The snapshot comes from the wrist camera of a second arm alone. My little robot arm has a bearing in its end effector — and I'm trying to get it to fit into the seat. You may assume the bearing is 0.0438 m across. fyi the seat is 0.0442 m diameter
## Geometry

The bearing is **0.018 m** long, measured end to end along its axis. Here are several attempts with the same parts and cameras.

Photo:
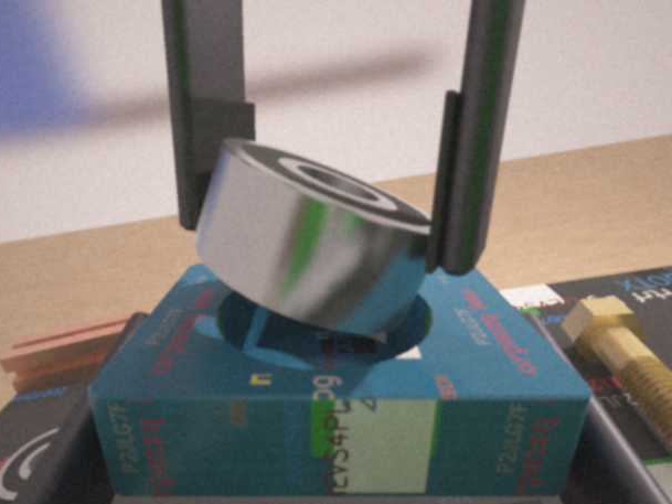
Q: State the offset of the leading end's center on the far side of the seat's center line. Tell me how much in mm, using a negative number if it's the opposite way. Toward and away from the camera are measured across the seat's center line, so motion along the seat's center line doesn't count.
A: 0.1

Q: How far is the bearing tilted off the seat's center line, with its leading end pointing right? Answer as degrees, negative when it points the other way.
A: -21

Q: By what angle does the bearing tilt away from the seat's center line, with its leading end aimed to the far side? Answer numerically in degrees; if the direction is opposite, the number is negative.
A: 0
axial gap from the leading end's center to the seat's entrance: 8.5 mm

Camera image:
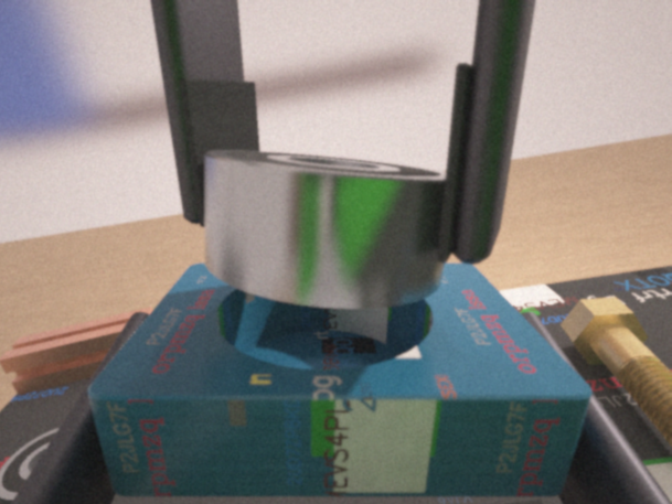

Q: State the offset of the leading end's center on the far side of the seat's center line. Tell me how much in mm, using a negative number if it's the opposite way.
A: -3.3

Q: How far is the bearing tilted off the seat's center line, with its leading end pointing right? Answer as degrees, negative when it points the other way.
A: -5

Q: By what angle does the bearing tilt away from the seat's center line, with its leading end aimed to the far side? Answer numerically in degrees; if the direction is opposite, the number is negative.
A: -3
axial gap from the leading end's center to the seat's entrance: 11.3 mm

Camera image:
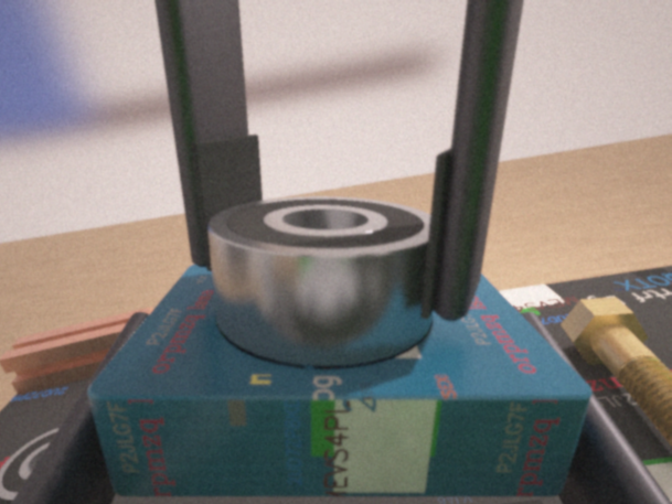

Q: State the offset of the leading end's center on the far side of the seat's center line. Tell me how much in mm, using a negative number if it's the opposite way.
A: 0.0

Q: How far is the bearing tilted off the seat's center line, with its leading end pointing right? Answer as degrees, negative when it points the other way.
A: -1

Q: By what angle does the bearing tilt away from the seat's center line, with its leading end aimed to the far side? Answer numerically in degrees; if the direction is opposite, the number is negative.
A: -1
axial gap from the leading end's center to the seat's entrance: 0.5 mm

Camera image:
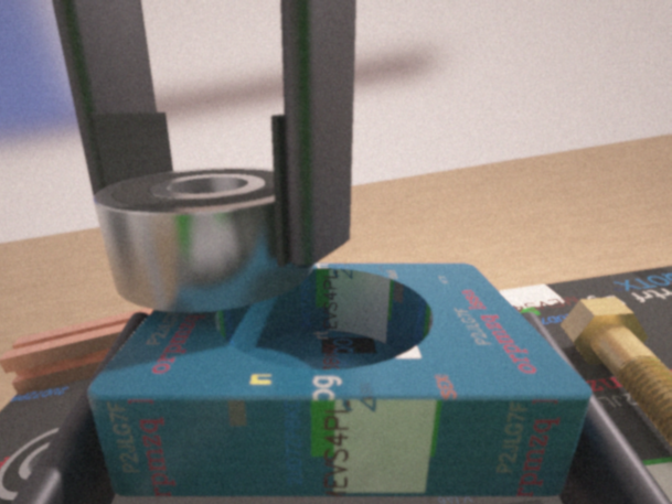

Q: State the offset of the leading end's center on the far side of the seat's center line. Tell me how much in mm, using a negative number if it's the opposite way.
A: 14.4

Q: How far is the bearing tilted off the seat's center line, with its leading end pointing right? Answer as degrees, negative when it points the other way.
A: 1

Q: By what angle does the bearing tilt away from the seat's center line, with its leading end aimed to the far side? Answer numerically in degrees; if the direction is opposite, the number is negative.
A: 2
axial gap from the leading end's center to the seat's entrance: 5.1 mm

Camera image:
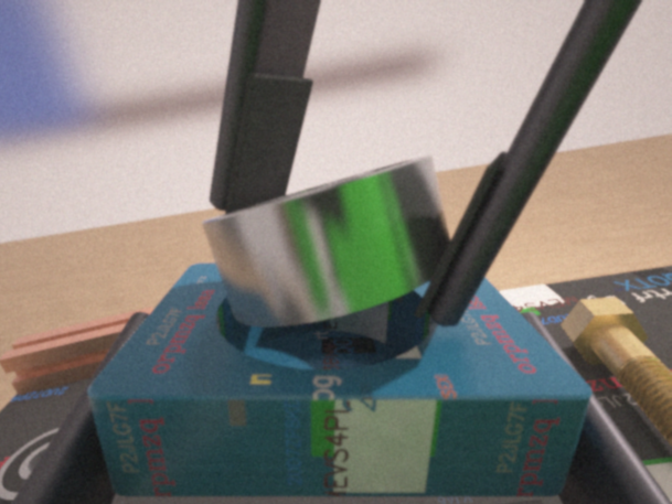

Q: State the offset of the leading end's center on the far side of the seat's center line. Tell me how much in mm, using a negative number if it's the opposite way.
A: -1.5

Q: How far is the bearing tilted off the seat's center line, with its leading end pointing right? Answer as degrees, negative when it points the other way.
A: 16

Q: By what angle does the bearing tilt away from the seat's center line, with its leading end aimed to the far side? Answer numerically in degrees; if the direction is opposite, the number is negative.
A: -9
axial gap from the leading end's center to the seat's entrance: 7.1 mm

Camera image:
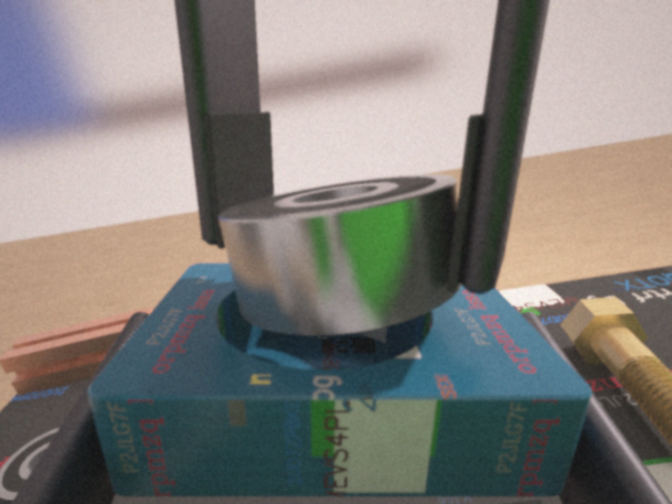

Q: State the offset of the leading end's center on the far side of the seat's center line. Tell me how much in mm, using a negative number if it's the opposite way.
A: -0.8

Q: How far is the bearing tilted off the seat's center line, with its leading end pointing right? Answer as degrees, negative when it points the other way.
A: 9

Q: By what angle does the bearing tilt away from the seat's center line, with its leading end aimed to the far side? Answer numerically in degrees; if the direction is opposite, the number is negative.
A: -5
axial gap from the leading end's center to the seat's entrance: 5.4 mm
